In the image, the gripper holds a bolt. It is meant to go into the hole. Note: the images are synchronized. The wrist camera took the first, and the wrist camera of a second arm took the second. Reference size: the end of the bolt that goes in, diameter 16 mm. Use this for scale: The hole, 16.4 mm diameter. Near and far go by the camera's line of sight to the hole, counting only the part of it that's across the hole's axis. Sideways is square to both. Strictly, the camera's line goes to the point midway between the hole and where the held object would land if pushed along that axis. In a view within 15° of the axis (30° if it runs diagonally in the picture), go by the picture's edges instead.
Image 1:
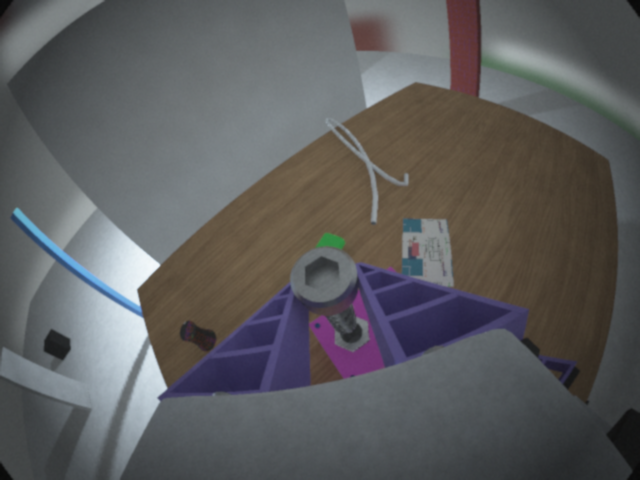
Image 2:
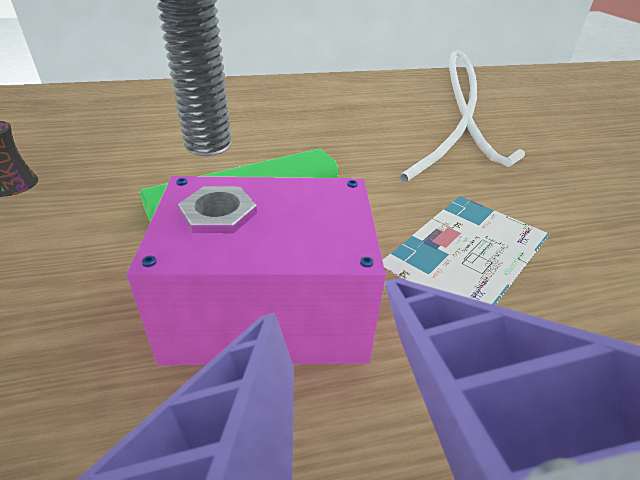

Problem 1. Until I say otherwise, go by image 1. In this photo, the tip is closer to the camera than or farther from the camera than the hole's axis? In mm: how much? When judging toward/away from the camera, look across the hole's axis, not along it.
farther, 1 mm
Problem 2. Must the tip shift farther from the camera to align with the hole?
no
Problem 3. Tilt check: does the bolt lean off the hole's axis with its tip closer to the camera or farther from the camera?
farther
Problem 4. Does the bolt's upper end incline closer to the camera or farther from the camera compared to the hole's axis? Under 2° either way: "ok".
closer
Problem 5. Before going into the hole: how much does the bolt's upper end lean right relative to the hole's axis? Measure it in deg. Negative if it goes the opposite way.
+1
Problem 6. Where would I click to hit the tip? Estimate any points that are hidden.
(344, 322)
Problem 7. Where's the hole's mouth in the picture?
(351, 332)
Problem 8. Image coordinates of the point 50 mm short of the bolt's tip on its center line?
(332, 296)
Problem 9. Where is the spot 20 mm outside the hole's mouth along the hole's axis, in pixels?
(347, 324)
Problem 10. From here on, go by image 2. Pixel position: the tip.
(208, 144)
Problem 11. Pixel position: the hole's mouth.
(217, 203)
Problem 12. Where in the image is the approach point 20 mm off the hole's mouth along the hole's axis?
(210, 154)
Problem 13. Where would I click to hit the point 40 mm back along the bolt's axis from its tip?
(188, 15)
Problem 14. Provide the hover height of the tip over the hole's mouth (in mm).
23 mm
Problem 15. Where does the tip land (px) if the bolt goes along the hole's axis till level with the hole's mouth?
(216, 201)
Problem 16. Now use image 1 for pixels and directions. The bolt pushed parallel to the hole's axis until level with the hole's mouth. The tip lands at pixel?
(349, 331)
